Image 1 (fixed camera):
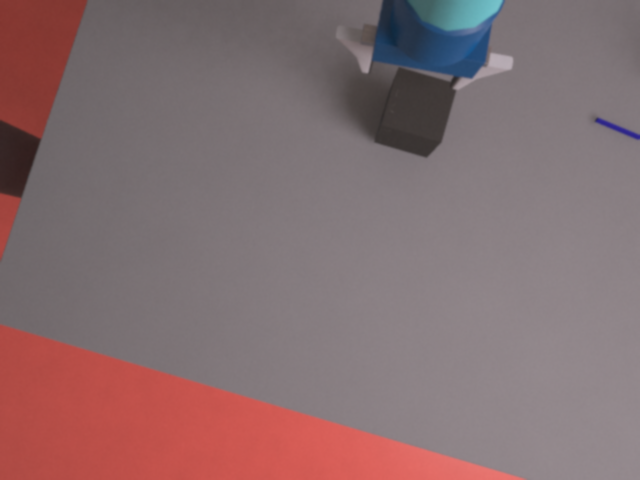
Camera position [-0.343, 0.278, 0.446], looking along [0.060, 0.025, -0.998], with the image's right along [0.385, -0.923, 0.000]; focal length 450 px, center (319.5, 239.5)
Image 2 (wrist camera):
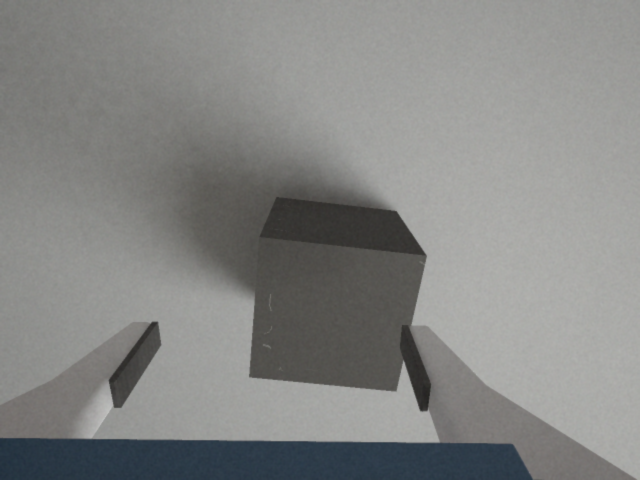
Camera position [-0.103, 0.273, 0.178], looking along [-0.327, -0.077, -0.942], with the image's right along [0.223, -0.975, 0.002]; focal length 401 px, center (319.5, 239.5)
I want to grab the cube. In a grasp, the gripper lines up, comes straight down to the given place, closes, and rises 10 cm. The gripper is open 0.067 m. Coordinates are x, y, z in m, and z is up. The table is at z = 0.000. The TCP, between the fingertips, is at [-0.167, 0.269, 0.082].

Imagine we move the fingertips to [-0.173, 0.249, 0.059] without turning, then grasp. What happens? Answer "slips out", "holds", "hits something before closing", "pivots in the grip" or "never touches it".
never touches it

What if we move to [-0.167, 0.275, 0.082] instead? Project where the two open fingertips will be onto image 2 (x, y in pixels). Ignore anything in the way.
[139, 328] and [380, 332]

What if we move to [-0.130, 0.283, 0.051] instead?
[163, 173] and [374, 177]
